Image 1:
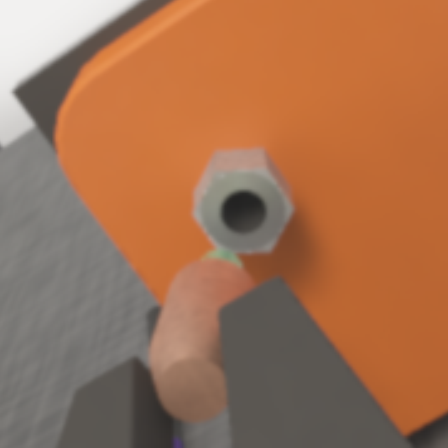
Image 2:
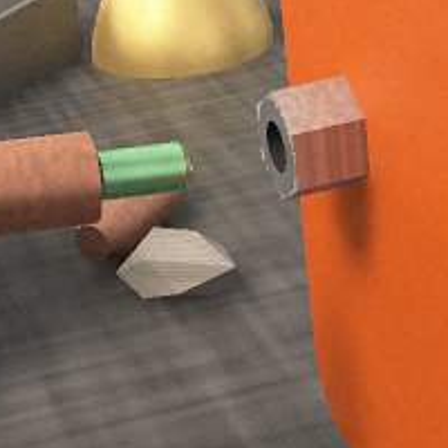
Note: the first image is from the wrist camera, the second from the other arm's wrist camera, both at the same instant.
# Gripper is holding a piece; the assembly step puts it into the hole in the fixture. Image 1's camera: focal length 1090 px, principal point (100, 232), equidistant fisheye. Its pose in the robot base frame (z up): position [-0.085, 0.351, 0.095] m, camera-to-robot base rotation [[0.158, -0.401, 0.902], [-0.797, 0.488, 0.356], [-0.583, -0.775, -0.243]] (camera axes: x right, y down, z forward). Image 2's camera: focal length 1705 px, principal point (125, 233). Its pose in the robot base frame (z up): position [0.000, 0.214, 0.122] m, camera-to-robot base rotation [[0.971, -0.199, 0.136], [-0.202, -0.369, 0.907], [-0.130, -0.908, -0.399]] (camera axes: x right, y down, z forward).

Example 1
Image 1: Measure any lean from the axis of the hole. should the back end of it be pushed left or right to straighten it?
right
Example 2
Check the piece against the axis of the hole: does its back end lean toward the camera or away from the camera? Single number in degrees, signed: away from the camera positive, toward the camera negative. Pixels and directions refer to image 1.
-4
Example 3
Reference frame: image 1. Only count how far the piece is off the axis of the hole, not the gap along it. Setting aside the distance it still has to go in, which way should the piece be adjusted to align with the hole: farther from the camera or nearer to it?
Nearer
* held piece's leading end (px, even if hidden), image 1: (220, 268)
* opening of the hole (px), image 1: (243, 211)
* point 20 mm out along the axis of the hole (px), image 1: (246, 275)
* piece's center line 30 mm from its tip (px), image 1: (197, 374)
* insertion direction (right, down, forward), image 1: [0.10, -0.37, 0.92]
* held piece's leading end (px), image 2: (186, 165)
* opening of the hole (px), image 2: (276, 146)
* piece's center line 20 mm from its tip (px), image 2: (11, 187)
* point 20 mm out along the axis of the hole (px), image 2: (103, 186)
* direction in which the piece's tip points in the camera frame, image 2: [0.97, -0.13, 0.21]
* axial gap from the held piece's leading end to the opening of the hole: 9 mm
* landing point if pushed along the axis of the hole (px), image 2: (264, 147)
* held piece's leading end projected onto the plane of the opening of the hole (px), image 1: (220, 240)
